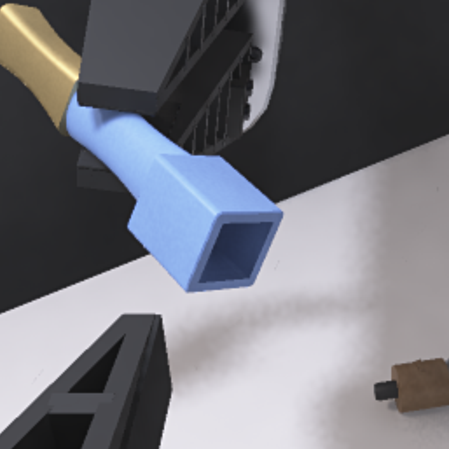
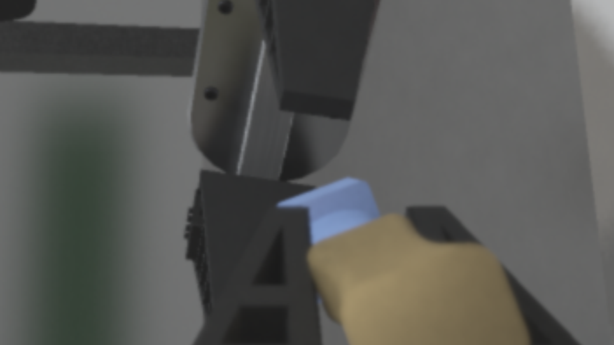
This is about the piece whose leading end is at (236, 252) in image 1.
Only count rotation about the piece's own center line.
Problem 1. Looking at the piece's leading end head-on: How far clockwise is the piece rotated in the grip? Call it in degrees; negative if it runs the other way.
20
